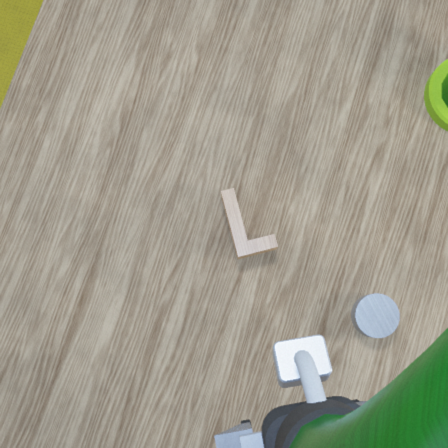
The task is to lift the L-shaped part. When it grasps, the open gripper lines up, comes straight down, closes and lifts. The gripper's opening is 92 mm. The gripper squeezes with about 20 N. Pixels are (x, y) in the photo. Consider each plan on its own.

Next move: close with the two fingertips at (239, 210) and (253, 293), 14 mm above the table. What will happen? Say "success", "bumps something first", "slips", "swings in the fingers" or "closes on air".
bumps something first

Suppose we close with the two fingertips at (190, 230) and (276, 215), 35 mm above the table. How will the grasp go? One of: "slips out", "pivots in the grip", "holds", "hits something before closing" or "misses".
misses

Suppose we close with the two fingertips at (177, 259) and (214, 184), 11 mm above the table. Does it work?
No
